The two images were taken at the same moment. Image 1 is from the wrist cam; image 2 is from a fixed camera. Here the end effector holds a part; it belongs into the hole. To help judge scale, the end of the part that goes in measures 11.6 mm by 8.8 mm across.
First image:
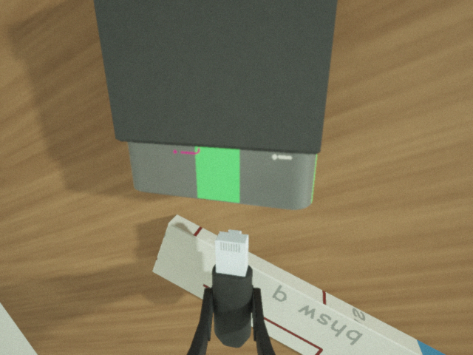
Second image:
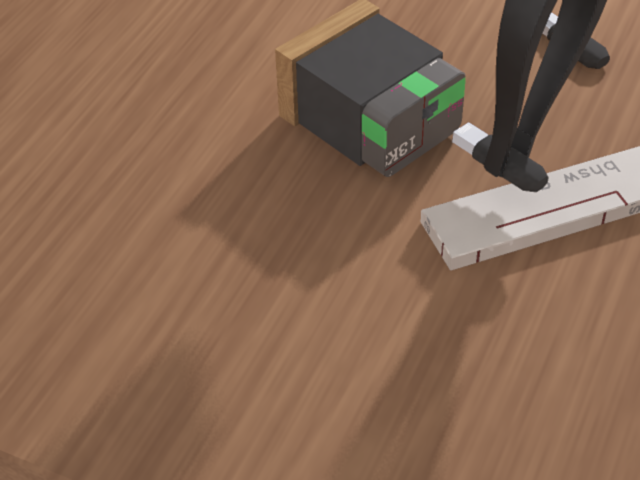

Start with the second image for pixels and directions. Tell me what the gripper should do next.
Twist the part 3° counterclockwise, as seen from its rear end. Move the part 2 mm up in the image and 2 mm closer to the camera. Then slide it straight in.
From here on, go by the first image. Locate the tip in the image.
[232, 237]
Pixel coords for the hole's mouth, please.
[229, 188]
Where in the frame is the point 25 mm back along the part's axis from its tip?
[232, 288]
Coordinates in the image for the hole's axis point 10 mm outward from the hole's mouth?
[230, 214]
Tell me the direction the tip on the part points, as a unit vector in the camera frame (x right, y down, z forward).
[0.00, -0.94, -0.35]
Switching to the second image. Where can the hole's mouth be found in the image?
[430, 109]
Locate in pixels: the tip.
[460, 132]
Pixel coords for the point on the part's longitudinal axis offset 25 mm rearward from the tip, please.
[497, 155]
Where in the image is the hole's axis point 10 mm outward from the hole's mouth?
[444, 118]
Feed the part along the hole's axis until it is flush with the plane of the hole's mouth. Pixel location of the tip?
[430, 112]
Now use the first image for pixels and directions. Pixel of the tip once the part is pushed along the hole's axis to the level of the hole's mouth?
[231, 185]
